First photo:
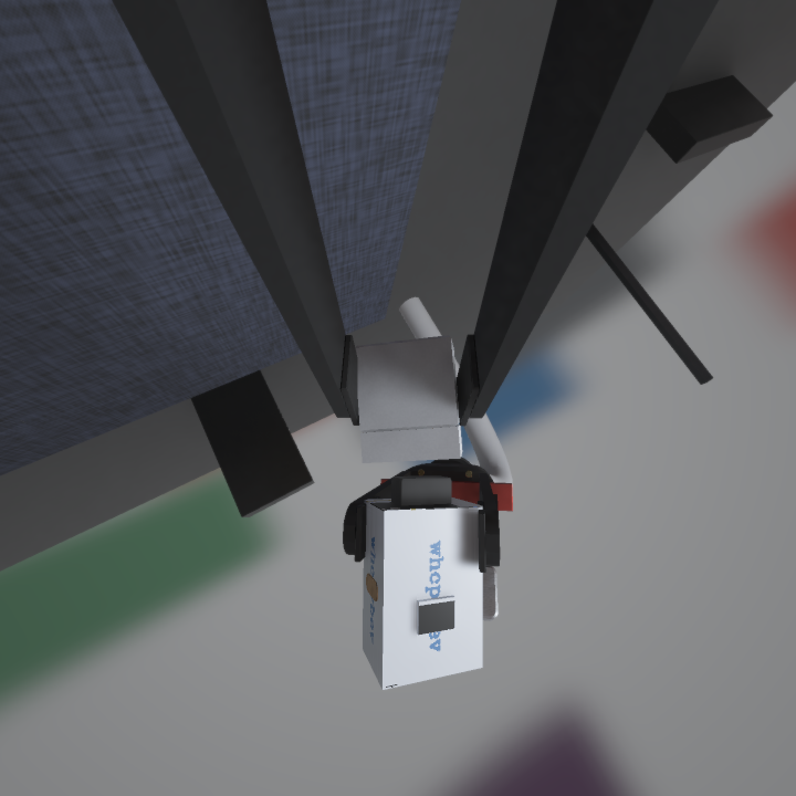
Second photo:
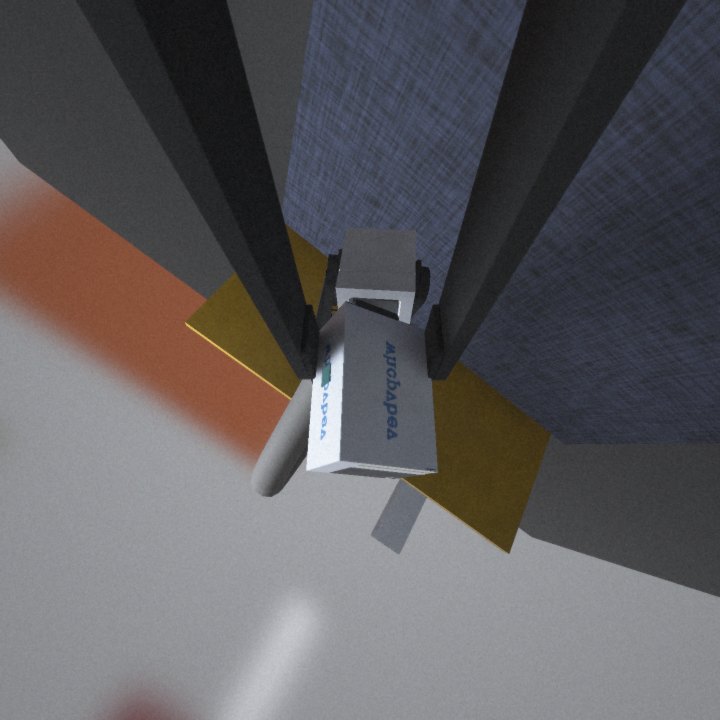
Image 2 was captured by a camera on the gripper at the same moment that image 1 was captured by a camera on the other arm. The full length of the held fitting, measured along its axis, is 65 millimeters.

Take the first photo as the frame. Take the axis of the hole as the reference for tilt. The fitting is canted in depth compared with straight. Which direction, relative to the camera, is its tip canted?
Away from the camera

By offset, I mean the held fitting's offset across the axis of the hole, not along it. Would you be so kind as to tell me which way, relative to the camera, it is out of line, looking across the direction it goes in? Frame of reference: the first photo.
Away from the camera

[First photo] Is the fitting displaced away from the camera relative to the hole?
Yes

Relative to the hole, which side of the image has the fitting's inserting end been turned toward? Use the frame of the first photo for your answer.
Right

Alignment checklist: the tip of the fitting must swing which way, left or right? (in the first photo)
left

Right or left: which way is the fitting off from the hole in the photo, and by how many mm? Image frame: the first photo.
Right, 1.7 mm

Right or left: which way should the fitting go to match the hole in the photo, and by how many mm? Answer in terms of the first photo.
Left, 1.7 mm

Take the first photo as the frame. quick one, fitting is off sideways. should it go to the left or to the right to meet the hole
to the left
